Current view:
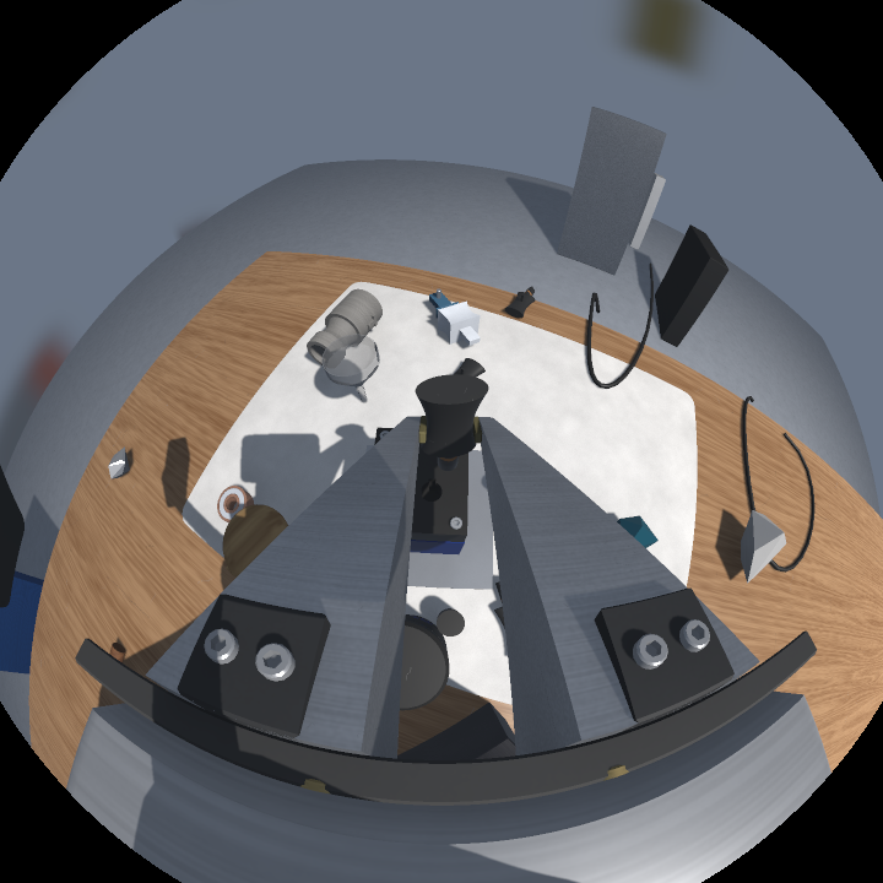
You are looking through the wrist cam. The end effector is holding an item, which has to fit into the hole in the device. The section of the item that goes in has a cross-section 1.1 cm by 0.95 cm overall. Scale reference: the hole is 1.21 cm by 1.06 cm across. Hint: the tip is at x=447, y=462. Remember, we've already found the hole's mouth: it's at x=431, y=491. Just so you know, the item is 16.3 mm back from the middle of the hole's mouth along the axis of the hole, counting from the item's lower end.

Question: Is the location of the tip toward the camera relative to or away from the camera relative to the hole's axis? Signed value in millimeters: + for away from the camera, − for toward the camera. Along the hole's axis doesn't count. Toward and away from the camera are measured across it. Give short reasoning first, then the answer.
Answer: Tip at x=447, y=462, hole at x=431, y=491
Gap along the axis ≈ 16.3 mm
Pushed straight in, it lands at x=446, y=475
Its miss has a component of 16.7 px away from the camera
Scale that way ≈ 1.87 px/mm
Offset = 16.7 / 1.87 = 8.9 mm
Final answer: 8.9

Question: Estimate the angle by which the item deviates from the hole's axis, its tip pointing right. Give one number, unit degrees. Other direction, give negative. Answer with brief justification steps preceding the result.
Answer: Tip at x=447, y=462
50 mm back along its center line: x=451, y=399
If it were straight, that would be at x=451, y=399
The difference has a component of 0.0 px right
At about 3.1 px/mm, that's 0.0 / 3.1 = 0.0 mm
Its back end leans asin(0.0 / 50) = 0° that way
Final answer: 0

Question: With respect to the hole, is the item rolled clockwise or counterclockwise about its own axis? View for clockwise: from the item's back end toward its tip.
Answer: Counterclockwise
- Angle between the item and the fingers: 57°
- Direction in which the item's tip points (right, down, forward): [-0.01, 0.46, 0.89]
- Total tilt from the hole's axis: 0°
